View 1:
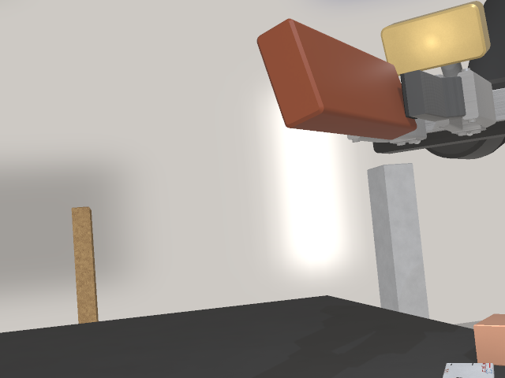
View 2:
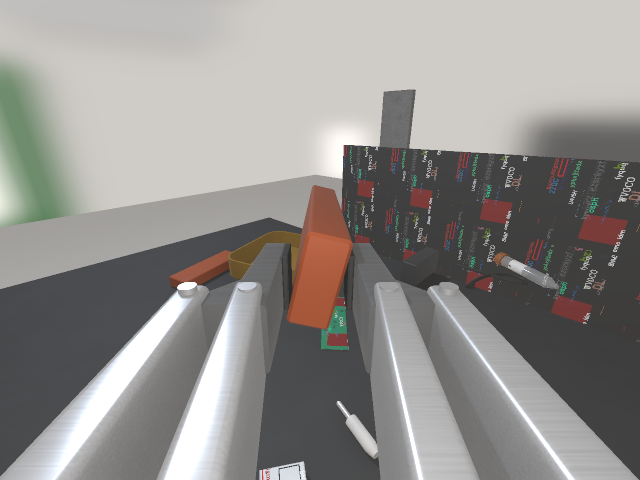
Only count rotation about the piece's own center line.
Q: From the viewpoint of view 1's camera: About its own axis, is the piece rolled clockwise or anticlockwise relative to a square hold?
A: Anticlockwise
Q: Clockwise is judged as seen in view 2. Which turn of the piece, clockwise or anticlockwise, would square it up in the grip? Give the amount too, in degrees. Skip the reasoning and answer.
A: Anticlockwise, 14 degrees
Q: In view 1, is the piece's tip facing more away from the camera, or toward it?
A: Toward
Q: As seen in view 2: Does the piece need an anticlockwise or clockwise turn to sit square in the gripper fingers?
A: Anticlockwise
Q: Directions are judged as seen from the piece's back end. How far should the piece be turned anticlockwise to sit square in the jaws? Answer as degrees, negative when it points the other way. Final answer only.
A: +14
